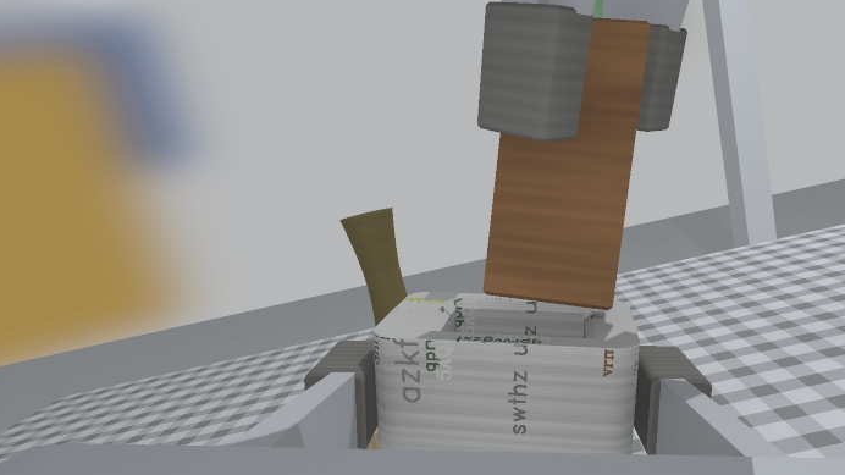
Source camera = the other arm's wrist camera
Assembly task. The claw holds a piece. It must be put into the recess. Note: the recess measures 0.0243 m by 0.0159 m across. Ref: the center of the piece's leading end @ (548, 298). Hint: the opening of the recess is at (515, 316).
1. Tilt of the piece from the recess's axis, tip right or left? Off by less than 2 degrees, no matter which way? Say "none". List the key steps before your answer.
Tip at (548, 298)
20 mm back along its center line: (562, 182)
If it were straight, that would be at (552, 182)
The difference has a component of 11.7 px right
At about 6.0 px/mm, that's 11.7 / 6.0 = 2.0 mm
Its tail end leans asin(2.0 / 20) = 6° that way, so its tip points left
So: left
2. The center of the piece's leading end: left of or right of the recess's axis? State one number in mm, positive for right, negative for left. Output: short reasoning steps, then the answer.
Tip at (548, 298), recess at (515, 316)
Gap along the axis ≈ 3.3 mm
Pushed straight in, it lands at (548, 316)
Its miss has a component of 32.9 px right
Scale that way ≈ 5.72 px/mm
Offset = 32.9 / 5.72 = 5.8 mm
So: 5.8
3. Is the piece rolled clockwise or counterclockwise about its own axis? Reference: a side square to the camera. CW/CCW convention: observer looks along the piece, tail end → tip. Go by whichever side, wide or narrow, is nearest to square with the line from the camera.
clockwise
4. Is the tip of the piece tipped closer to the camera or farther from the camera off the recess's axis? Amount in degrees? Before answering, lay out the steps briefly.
If it were straight, the piece would be seen about 74° from end-on
It's seen about 83° from end-on
Its tail end leans 83 - 74 = 9° farther from the camera, so its tip points closer to the camera
So: 9 degrees closer
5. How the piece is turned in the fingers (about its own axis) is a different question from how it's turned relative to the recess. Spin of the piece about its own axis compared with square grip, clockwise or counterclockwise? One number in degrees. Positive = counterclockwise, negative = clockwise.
33
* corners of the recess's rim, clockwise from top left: (456, 300), (584, 306), (586, 335), (436, 328)
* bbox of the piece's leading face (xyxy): [487, 288, 607, 310]
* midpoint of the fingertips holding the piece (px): (582, 128)
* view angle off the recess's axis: 72 degrees
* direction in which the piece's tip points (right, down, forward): [-0.11, 0.99, 0.10]
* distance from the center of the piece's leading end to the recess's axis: 5.8 mm
